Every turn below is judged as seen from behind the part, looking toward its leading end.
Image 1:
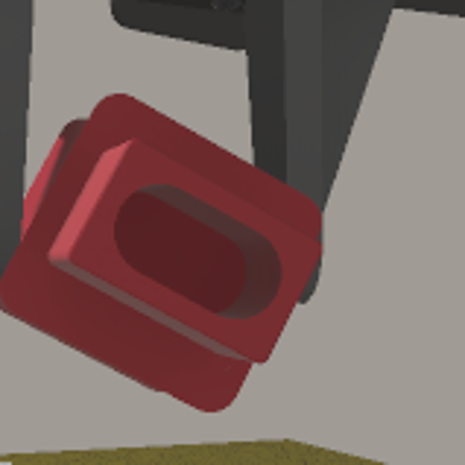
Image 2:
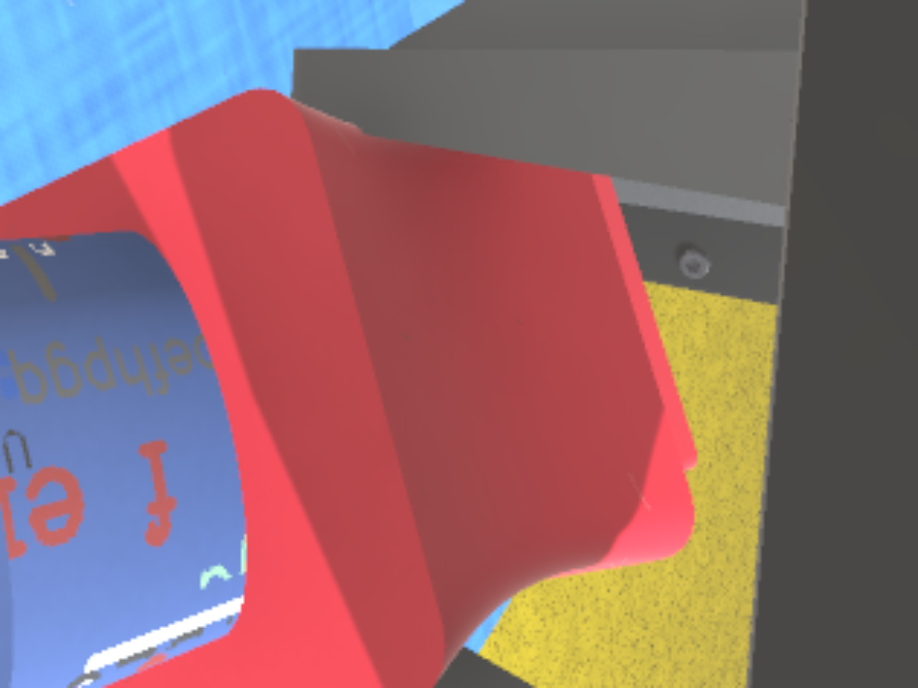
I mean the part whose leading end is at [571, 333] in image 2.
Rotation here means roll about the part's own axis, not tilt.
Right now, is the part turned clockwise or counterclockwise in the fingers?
counterclockwise
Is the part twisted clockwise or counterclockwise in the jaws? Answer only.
counterclockwise
